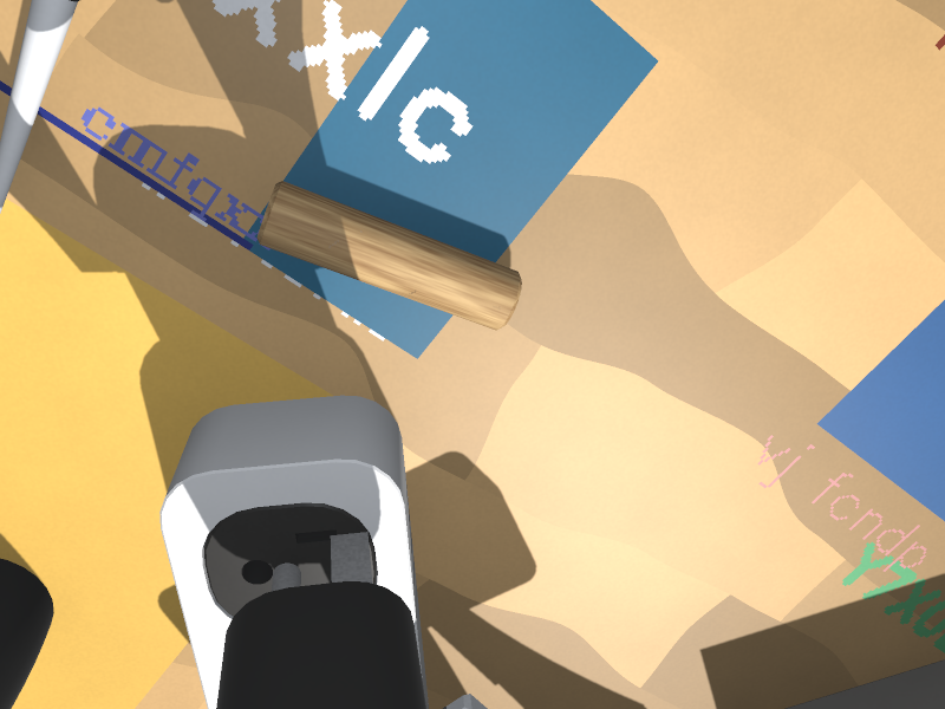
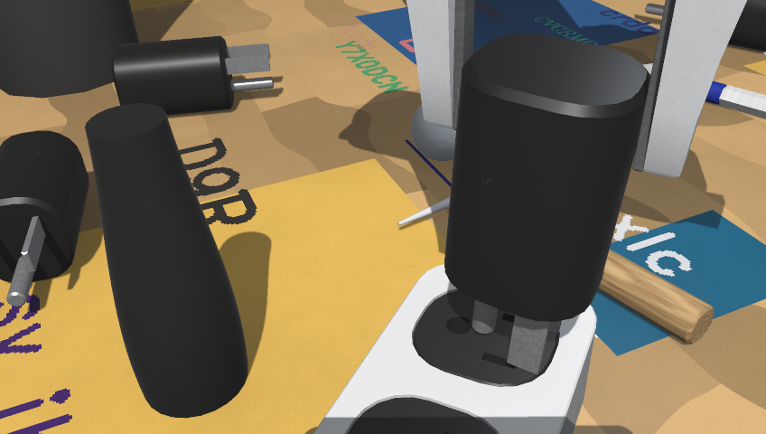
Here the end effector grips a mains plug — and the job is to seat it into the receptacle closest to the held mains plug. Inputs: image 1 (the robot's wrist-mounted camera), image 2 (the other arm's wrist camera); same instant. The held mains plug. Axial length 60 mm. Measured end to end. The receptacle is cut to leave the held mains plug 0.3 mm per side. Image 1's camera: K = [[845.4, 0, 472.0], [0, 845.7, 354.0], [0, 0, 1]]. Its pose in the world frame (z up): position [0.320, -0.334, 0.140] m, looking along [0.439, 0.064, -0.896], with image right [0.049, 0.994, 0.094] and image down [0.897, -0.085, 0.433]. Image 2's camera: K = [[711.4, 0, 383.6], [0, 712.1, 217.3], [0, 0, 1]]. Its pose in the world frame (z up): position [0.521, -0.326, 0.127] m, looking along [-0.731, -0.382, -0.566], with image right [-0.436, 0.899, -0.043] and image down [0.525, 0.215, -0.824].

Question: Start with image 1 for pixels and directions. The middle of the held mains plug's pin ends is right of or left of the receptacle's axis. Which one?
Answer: Right

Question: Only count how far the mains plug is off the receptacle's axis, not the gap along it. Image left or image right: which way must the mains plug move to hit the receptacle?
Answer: Image left

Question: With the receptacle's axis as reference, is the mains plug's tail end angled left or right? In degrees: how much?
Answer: Right, 4°

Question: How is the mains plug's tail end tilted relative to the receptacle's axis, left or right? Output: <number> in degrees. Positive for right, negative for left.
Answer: 4

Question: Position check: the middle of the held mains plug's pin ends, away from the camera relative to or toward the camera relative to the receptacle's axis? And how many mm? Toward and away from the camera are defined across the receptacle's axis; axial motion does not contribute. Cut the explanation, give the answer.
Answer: Toward, 1 mm

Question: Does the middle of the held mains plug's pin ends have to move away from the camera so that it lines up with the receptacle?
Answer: Yes

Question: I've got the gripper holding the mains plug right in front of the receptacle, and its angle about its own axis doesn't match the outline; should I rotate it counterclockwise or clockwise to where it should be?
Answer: Rotate it 3° counterclockwise.

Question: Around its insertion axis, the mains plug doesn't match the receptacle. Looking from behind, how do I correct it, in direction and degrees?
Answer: Counter-clockwise by 3°
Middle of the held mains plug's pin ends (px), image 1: (321, 568)
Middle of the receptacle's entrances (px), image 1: (291, 568)
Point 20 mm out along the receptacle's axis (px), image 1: (278, 655)
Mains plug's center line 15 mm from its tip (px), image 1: (322, 631)
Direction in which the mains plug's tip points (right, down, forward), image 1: [-0.17, -0.43, 0.89]
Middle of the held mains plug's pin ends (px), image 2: (509, 337)
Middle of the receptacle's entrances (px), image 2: (485, 332)
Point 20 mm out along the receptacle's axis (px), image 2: (489, 256)
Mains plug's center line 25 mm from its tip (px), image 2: (526, 241)
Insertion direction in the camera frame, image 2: [0.04, 0.82, 0.57]
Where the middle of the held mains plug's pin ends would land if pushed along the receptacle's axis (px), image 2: (509, 339)
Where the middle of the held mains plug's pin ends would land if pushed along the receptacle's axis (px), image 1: (321, 565)

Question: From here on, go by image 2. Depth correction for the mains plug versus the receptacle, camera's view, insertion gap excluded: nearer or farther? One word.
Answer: farther
